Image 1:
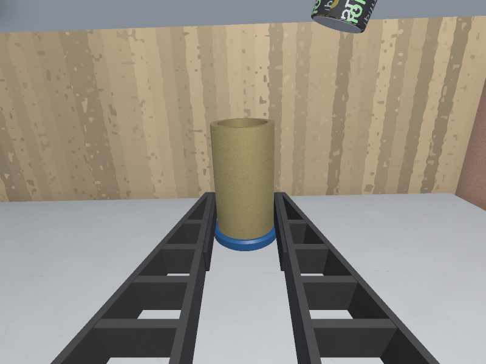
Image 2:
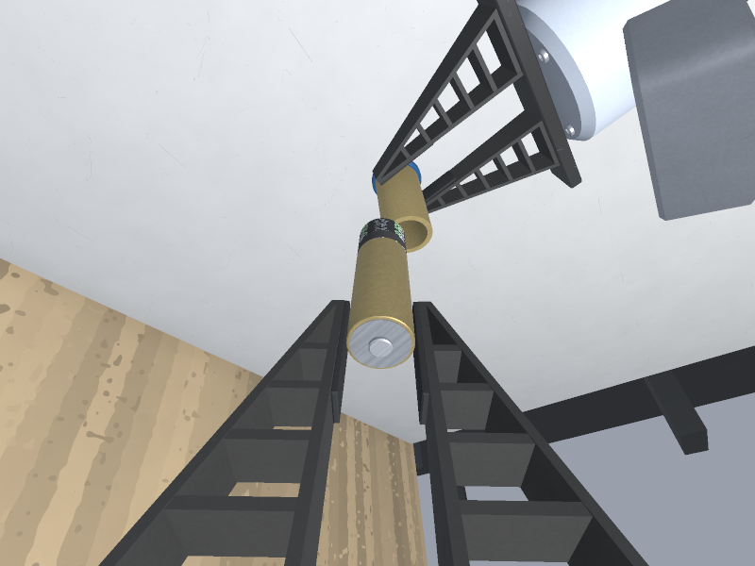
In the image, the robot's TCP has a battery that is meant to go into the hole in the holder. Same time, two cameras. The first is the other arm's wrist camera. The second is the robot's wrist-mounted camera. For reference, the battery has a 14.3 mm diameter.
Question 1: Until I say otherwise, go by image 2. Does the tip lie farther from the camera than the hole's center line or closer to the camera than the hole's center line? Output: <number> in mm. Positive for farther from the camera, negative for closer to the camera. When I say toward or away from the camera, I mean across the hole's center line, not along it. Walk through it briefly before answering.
Image 2: tip at [382, 238], hole at [408, 235]
Image 1: tip at [336, 25], hole at [242, 122]
Let g be the gap along the axis, d the offset away from image 2's camera, and s the offset to the right in image 2
s ≈ -9.1 mm
In image 2 it looks -0.7 mm out along the axis: 0.69 g + 0.73 d + 0.03 s = -0.7
In image 1 it looks 24.1 mm out along the axis: 0.99 g + 0.07 d - 0.13 s = 24.1
Solving: g = 24.9 mm, d = -24.1 mm
=> -24.1
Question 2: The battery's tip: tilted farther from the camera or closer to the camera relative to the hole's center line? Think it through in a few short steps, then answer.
If it were straight, the battery would be seen about 43° from end-on
It's seen about 26° from end-on
Its back end leans 43 - 26 = 17° closer to the camera, so its tip points farther from the camera
=> farther
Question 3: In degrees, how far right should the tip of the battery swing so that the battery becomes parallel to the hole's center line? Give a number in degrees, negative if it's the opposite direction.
-3
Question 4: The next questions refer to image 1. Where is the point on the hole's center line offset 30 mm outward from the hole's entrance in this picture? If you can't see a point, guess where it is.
[238, 7]
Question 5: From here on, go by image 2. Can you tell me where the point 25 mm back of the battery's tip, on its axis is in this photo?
[381, 280]
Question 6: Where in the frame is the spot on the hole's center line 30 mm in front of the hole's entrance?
[420, 293]
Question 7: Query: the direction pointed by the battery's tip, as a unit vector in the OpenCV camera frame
[0.01, -0.52, 0.85]
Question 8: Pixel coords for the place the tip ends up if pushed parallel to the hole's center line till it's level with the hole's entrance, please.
[375, 191]
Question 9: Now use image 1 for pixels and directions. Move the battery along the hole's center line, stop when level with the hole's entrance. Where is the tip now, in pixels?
[328, 121]
